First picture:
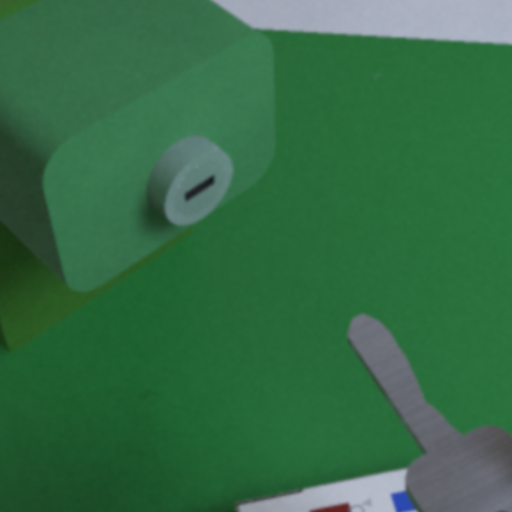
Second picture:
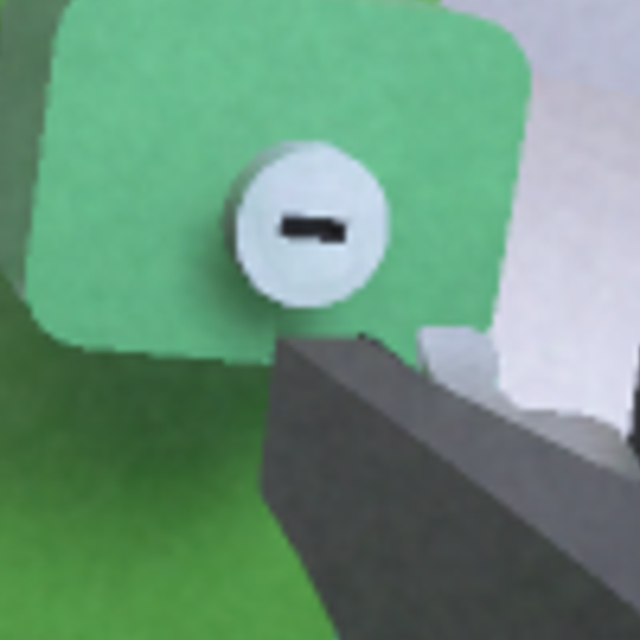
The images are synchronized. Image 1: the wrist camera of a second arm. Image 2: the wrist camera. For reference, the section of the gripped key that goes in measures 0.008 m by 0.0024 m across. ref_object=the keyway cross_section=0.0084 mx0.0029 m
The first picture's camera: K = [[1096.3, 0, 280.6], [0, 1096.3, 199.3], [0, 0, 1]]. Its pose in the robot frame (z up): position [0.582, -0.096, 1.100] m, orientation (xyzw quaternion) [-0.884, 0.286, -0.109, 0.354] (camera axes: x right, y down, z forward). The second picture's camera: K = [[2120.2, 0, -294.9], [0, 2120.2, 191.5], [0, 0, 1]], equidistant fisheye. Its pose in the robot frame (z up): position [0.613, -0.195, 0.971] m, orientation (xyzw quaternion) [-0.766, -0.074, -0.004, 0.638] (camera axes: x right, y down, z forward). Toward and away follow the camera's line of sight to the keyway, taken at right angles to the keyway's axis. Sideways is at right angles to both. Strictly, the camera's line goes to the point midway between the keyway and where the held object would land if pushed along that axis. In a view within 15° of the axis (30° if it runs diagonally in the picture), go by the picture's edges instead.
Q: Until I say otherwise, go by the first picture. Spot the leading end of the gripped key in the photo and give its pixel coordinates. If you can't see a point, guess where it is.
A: (357, 319)

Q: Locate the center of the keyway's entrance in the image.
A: (199, 188)

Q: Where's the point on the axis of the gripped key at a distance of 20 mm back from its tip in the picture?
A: (411, 396)

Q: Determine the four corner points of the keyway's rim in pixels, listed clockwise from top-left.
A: (184, 193), (213, 174), (214, 183), (185, 202)

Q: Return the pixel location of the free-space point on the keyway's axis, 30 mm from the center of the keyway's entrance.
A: (293, 264)

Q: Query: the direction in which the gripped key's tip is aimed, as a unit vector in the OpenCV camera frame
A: [-0.45, -0.64, 0.62]

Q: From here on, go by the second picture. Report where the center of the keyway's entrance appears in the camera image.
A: (313, 228)

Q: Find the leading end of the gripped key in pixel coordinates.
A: (453, 338)

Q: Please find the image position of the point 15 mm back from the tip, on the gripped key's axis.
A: (467, 375)

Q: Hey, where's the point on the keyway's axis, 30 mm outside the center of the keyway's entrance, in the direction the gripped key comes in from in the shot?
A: (394, 287)

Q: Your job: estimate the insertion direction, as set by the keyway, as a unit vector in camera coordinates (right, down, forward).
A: [-0.02, -0.19, 0.98]

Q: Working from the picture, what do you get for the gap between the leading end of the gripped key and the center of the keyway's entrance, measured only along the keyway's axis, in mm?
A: 48.3 mm

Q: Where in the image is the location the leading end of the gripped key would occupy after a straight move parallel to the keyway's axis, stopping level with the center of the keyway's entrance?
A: (311, 235)

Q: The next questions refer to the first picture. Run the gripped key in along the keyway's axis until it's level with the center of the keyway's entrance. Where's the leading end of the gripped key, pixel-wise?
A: (199, 190)

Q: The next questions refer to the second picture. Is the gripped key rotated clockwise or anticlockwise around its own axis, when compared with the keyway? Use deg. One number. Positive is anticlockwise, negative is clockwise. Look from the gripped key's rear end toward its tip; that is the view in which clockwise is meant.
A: +3
